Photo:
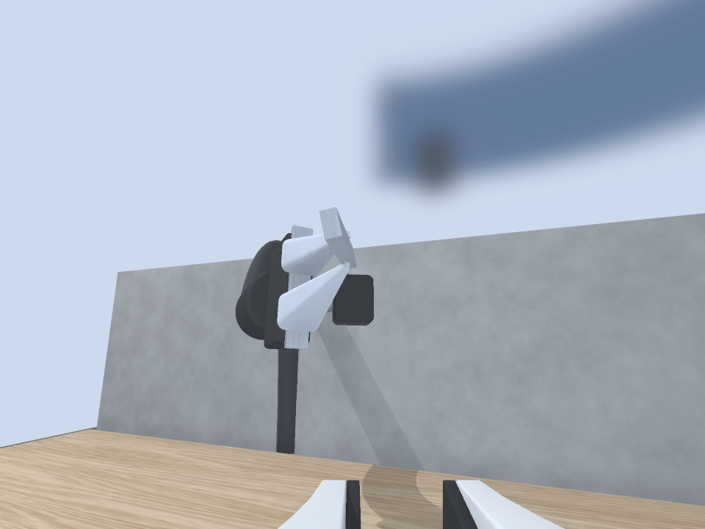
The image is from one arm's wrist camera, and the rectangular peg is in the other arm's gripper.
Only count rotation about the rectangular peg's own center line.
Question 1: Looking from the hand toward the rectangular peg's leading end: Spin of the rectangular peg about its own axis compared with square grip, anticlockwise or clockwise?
Clockwise
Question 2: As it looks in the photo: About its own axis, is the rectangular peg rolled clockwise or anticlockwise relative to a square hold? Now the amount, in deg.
Anticlockwise, 12 degrees
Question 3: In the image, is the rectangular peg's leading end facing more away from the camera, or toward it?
Toward
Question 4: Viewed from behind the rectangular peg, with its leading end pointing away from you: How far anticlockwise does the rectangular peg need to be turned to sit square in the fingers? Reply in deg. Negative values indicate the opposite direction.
+12
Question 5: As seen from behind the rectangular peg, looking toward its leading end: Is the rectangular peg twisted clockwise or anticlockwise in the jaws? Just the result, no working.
Clockwise
